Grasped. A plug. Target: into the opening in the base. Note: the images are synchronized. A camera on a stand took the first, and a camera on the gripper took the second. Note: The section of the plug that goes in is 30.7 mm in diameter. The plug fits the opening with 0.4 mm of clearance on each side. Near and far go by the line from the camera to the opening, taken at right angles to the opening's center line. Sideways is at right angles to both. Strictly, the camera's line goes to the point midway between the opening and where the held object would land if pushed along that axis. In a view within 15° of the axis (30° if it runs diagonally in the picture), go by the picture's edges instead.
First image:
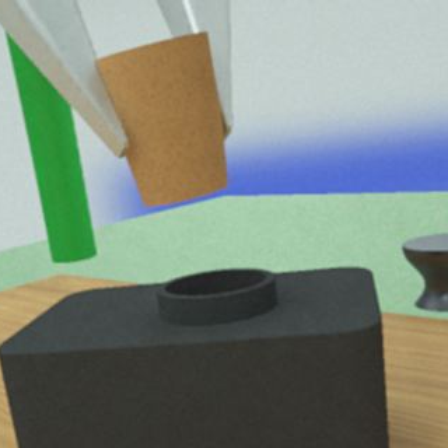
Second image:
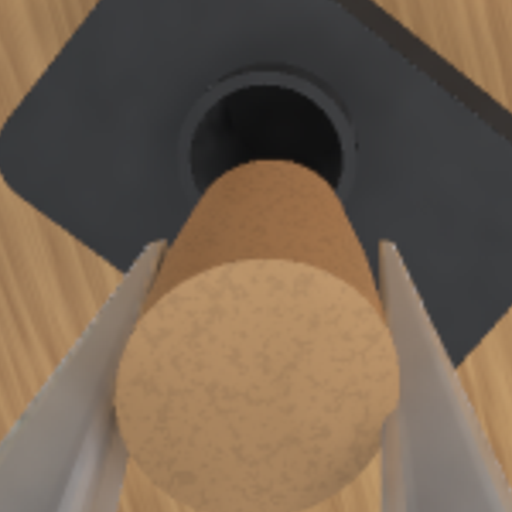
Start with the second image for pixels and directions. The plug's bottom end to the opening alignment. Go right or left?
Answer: Left
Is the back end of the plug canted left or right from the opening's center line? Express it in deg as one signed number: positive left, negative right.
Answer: -6
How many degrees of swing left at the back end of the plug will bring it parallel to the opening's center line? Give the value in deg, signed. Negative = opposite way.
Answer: 6
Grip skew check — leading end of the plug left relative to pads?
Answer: Yes
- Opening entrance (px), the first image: (215, 282)
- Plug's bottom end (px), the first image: (185, 194)
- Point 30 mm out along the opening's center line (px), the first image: (203, 183)
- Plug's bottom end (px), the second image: (269, 233)
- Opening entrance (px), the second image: (266, 159)
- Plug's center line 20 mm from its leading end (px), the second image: (265, 294)
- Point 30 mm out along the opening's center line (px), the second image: (240, 219)
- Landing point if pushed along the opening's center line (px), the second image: (287, 176)
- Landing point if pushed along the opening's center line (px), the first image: (197, 283)
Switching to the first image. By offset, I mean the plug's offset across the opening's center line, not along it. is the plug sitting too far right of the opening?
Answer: no
